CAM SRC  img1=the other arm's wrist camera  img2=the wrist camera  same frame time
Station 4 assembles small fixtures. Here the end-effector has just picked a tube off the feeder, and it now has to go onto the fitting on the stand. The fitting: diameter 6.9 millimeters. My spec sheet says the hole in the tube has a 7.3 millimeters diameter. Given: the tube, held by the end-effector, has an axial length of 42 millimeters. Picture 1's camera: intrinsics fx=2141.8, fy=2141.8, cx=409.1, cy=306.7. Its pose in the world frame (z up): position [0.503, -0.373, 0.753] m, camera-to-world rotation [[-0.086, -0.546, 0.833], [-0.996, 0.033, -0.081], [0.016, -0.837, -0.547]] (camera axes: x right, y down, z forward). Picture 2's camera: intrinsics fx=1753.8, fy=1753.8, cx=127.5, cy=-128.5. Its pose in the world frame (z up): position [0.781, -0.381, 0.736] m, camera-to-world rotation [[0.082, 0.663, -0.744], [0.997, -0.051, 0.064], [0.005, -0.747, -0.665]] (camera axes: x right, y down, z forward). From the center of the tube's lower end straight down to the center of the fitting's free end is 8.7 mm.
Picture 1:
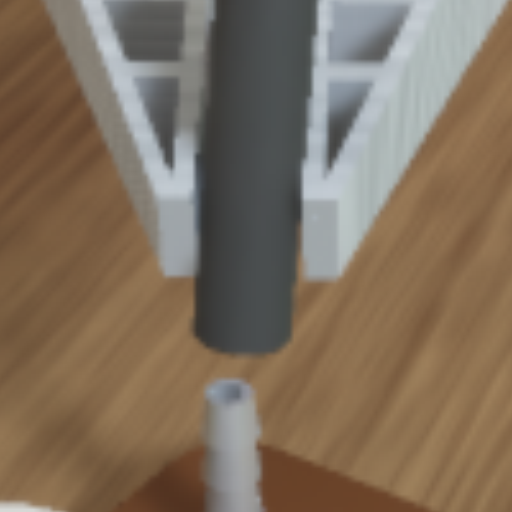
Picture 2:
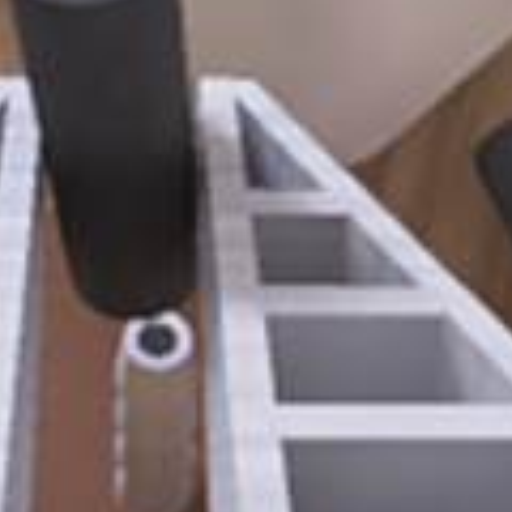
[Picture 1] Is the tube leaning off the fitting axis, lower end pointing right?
no
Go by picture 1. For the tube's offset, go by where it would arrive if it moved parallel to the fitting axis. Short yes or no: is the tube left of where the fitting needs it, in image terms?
No
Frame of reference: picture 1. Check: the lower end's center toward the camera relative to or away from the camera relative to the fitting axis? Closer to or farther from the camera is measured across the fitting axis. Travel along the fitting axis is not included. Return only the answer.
toward
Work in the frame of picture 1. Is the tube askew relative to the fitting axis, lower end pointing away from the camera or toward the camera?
toward
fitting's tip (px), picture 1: (228, 392)
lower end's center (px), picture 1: (241, 335)
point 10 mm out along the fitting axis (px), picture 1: (225, 317)
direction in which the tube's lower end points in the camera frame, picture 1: [-0.10, 0.90, 0.42]
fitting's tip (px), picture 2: (157, 339)
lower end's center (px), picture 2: (136, 260)
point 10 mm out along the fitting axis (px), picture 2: (159, 265)
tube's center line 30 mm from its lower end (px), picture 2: (103, 44)
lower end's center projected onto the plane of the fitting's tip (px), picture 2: (135, 323)
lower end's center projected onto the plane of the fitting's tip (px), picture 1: (243, 399)
